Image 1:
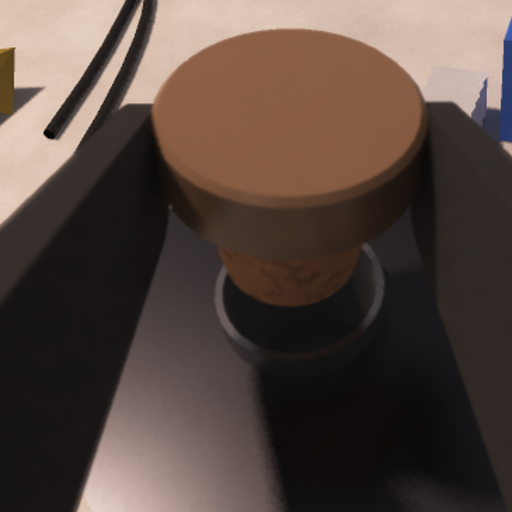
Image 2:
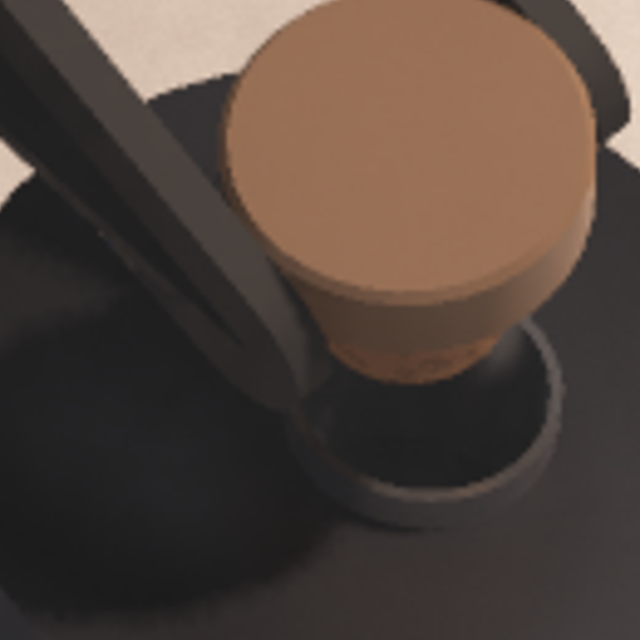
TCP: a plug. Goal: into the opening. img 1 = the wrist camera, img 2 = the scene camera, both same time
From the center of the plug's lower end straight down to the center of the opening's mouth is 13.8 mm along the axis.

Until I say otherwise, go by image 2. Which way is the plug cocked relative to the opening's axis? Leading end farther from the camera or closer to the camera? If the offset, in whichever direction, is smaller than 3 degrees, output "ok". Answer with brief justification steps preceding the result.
Leading end at (409, 294)
30 mm back along its center line: (406, 147)
If it were straight, that would be at (431, 125)
The difference has a component of 24.1 px closer to the camera
At about 7.66 px/mm, that's 24.1 / 7.66 = 3.1 mm
Its top leans asin(3.1 / 30) = 6° that way, so its leading end points farther from the camera
Answer: farther
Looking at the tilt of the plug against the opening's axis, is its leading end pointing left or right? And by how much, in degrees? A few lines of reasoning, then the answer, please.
Leading end at (409, 294)
30 mm back along its center line: (406, 147)
If it were straight, that would be at (431, 125)
The difference has a component of 21.7 px left
At about 9.72 px/mm, that's 21.7 / 9.72 = 2.2 mm
Its top leans asin(2.2 / 30) = 4° that way, so its leading end points right
Answer: 4 degrees right
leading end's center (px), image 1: (289, 251)
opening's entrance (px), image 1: (298, 284)
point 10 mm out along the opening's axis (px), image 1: (291, 249)
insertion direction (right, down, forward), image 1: [0.15, 0.75, 0.64]
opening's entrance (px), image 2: (424, 385)
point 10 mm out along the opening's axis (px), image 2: (431, 333)
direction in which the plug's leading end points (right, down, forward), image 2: [0.09, 0.48, 0.87]
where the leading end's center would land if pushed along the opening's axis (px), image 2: (400, 366)
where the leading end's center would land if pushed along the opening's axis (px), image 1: (300, 300)
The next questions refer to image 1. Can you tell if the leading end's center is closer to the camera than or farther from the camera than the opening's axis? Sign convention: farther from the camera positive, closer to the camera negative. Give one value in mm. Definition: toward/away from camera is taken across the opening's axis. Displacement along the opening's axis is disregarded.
-3.5
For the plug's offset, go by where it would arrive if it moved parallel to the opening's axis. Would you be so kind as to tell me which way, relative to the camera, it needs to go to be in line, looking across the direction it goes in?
Away from the camera
